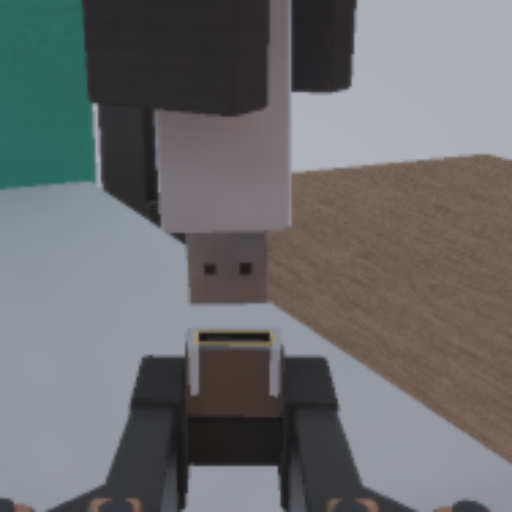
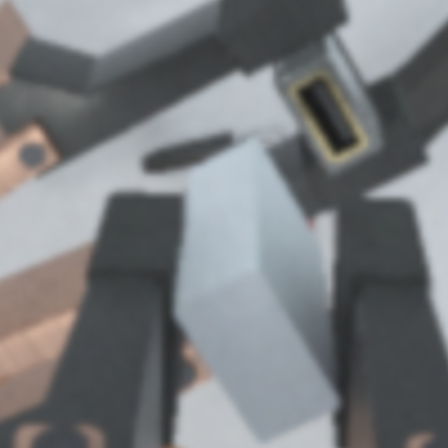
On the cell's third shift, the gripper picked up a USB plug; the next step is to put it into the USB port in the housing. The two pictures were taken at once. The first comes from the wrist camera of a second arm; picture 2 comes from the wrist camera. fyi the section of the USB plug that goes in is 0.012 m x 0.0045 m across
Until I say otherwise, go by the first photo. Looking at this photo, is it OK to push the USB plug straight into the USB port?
Not yet. Tilt the USB plug's rear end 2.2 degrees toward the camera, pivoting on its tip. Shift the USB plug 1 mm right and 11 mm away from the camera. Then slide it straight in.
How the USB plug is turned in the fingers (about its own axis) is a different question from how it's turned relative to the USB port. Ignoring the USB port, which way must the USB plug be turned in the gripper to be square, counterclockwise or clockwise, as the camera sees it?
It must be turned clockwise in the gripper.
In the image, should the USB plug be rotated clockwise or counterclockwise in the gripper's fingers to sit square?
clockwise
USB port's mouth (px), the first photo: (234, 337)
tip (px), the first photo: (229, 300)
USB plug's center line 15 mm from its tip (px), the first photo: (226, 204)
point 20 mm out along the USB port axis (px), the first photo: (235, 225)
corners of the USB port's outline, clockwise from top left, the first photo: (199, 331), (269, 332), (270, 343), (198, 342)
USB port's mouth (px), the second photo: (328, 116)
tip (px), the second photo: (256, 178)
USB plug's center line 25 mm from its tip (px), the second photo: (257, 253)
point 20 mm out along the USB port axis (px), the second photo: (334, 171)
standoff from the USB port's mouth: 11 mm
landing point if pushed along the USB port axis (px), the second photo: (257, 147)
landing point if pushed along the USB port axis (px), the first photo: (229, 366)
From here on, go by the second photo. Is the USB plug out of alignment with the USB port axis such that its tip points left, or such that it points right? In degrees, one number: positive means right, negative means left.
-1.0
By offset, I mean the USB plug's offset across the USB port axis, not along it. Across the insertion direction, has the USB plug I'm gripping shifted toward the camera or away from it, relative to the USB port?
It has shifted away from the camera.
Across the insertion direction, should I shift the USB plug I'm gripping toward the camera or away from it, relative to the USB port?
I should shift it toward the camera.
